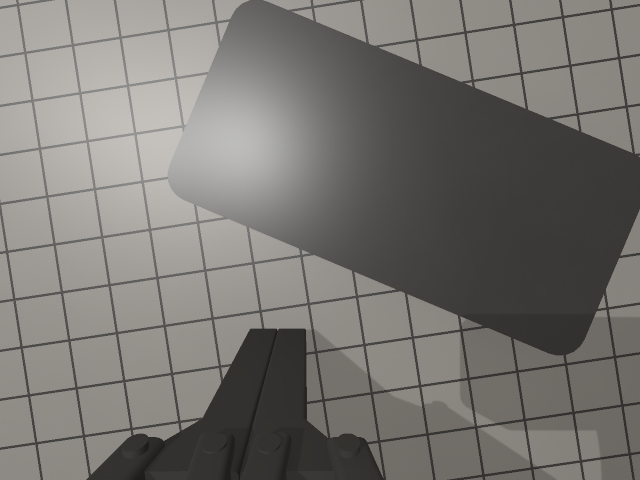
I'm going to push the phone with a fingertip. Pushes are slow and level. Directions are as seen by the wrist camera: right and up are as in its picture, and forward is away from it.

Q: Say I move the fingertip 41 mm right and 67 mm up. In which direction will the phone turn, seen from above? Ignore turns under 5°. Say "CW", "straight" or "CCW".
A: CW

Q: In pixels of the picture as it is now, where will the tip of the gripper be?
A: [397, 153]

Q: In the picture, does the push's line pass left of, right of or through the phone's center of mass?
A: Left of it
